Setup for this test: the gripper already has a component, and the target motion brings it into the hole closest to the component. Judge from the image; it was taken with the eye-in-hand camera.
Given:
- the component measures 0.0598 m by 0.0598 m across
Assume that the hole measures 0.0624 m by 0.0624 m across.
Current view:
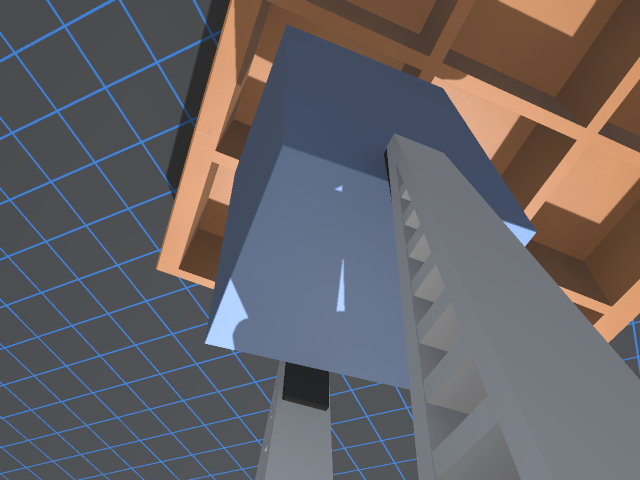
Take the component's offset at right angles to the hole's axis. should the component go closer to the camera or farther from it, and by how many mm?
closer to the camera, 2.0 mm

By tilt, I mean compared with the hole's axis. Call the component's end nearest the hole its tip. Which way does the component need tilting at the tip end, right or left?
Right

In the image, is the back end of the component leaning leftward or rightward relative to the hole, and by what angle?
Rightward, 7°

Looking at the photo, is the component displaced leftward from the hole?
No

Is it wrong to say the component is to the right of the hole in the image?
No

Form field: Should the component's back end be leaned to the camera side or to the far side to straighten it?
The back end should be leaned 2° to the camera side.

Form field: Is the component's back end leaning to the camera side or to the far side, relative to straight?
The back end leans 2° to the far side.
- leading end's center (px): [334, 132]
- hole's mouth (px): [312, 113]
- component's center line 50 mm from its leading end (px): [345, 205]
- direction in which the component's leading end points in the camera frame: [-0.04, -0.60, 0.80]
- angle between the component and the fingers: 4°
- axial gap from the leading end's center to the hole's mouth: 1.06 cm
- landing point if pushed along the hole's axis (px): [335, 122]
